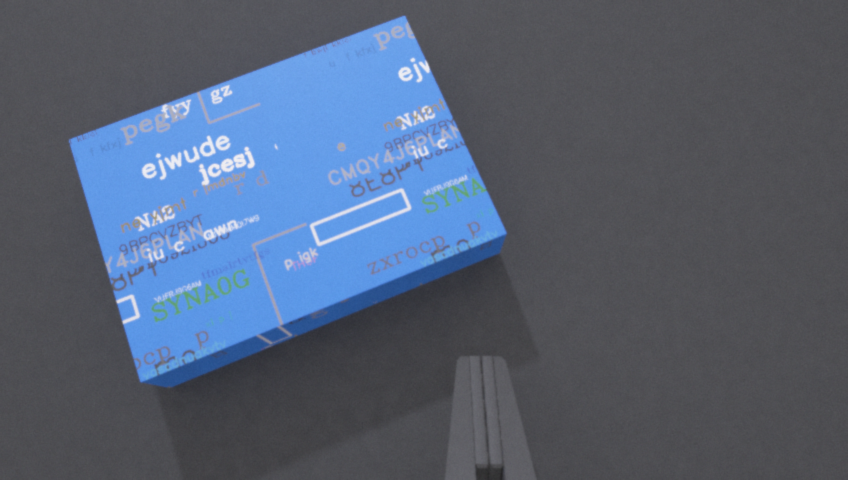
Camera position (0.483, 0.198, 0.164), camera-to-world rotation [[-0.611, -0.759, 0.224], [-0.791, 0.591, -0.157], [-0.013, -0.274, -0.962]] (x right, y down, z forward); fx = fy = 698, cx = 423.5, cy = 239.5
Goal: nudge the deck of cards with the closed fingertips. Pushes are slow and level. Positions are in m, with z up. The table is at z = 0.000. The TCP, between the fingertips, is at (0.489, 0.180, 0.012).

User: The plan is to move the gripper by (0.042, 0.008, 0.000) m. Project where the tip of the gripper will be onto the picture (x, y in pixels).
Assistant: (334, 237)

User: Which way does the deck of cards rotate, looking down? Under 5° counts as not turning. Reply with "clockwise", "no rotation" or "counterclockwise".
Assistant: no rotation
